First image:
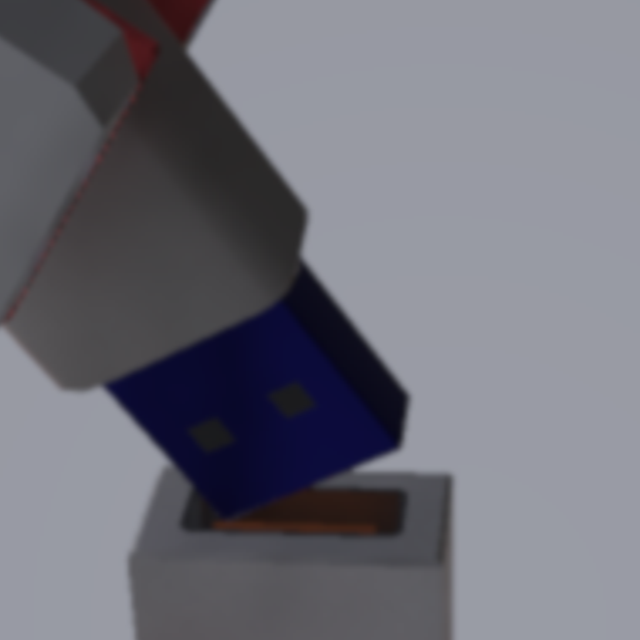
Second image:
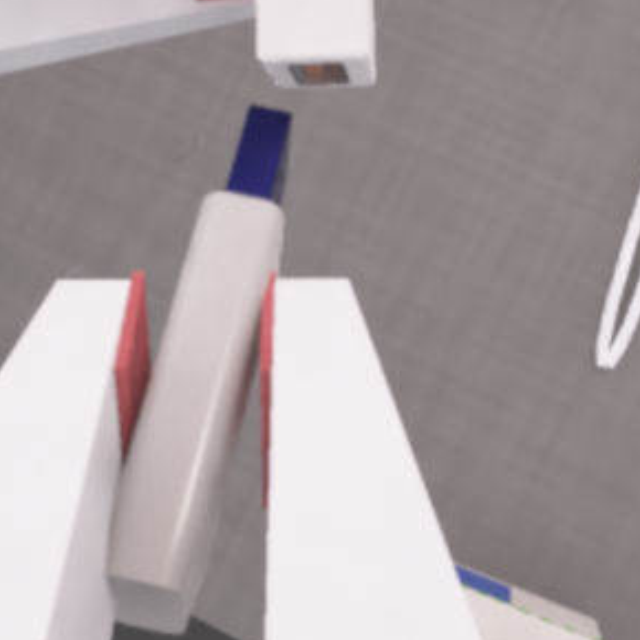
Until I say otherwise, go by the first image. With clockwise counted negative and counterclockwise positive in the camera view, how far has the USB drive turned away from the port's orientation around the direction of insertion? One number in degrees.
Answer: -5°
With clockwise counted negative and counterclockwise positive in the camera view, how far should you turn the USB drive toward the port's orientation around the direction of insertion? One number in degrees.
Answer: +5°
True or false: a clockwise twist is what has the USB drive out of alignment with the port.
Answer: True
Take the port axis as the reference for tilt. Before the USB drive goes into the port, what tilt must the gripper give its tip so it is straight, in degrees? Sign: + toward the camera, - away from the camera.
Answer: +7°
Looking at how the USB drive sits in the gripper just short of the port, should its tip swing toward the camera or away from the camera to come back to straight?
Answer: Its tip should swing 7° toward the camera.
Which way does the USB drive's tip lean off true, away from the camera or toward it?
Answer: Away
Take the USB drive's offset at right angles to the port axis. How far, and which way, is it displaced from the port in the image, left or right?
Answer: 1 mm right
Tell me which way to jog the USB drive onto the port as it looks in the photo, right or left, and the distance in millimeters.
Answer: Left, 1 millimeter
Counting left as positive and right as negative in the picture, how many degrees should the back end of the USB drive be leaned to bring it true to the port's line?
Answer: -32°
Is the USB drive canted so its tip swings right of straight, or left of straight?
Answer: Right
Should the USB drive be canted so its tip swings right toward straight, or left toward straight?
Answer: Left
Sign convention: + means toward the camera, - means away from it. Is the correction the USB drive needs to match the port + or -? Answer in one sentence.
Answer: The correction is -.
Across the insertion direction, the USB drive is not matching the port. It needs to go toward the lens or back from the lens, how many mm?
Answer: Back from the lens, 6 mm.
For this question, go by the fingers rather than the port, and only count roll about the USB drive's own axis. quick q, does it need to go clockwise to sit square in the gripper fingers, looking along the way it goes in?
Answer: no
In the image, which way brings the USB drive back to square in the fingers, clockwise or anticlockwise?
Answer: anticlockwise
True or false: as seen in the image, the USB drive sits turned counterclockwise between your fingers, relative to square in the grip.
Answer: False
